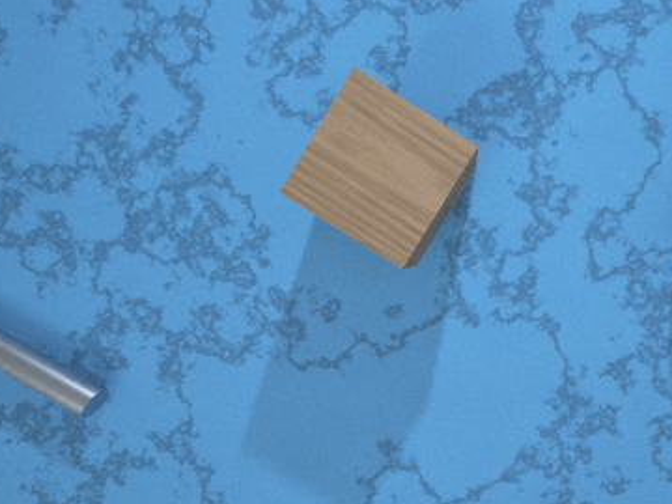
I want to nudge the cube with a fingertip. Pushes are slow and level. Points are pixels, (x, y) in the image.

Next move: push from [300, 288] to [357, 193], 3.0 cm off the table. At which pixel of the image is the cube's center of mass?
[388, 179]

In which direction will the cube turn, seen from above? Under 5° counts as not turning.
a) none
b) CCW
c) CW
c
